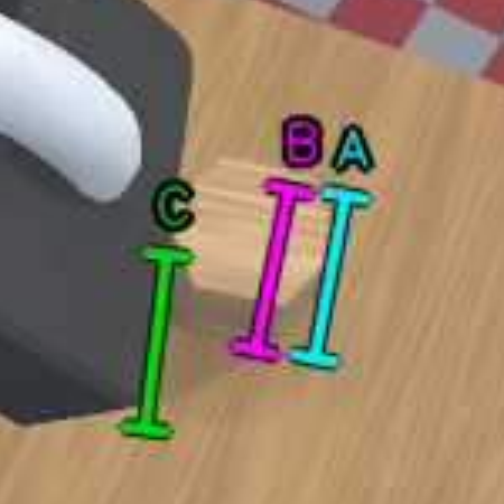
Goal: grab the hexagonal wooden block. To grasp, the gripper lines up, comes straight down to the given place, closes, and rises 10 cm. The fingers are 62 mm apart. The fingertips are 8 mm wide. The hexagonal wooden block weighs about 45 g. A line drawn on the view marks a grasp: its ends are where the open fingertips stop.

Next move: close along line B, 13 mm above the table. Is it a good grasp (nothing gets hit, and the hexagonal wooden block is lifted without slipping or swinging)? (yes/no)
yes
